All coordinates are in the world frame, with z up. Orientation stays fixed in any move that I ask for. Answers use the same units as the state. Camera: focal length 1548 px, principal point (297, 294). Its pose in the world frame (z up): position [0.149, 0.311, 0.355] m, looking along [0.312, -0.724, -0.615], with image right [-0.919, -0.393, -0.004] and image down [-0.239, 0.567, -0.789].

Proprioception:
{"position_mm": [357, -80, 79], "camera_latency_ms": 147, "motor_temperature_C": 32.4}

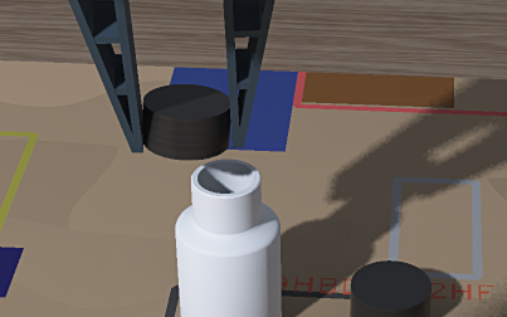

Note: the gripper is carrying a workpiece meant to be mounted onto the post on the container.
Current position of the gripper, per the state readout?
[357, -80, 79]
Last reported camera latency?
147 ms
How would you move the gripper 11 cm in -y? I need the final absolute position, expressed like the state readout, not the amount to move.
[357, -190, 79]
